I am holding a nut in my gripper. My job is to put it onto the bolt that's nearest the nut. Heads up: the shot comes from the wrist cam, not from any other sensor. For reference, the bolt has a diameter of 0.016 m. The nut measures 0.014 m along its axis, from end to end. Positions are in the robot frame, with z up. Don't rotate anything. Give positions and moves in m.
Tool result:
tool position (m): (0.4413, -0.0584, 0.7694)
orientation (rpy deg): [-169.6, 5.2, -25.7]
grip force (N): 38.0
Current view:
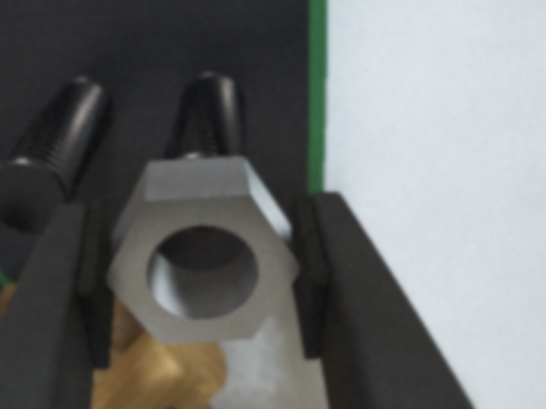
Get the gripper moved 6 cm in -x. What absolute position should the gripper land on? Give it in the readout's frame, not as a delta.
(0.3813, -0.0584, 0.7694)
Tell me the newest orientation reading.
[-169.6, 5.2, -25.7]
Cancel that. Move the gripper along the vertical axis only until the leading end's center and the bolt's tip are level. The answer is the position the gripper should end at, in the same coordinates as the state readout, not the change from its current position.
(0.4413, -0.0584, 0.7615)
